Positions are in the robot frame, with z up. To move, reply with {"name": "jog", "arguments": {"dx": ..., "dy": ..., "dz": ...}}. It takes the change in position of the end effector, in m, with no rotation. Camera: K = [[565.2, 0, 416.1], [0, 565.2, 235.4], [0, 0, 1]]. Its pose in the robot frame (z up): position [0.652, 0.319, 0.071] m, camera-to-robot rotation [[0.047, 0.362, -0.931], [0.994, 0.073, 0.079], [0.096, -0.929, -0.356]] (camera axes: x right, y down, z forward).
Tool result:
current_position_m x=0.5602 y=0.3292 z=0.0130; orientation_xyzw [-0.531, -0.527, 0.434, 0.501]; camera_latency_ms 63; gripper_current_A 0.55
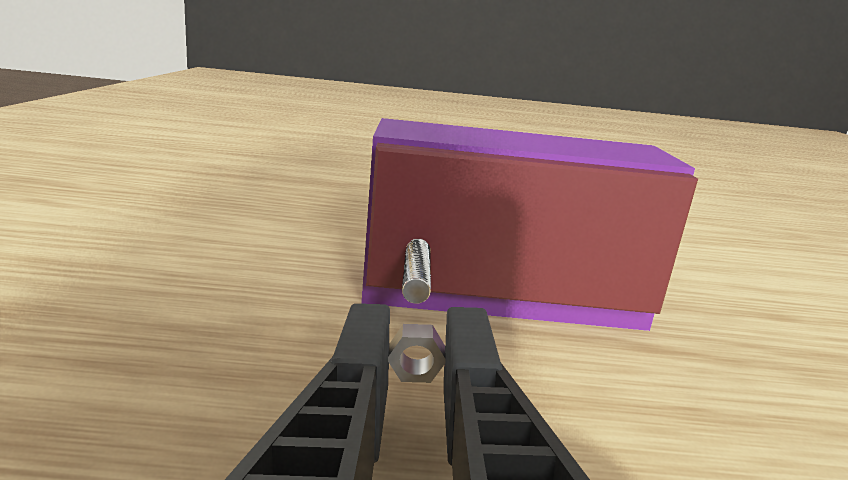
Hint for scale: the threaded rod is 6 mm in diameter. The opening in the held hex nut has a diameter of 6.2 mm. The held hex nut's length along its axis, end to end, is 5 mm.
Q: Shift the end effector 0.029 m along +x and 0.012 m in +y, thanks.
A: {"name": "jog", "arguments": {"dx": 0.0290, "dy": 0.0120, "dz": 0.0000}}
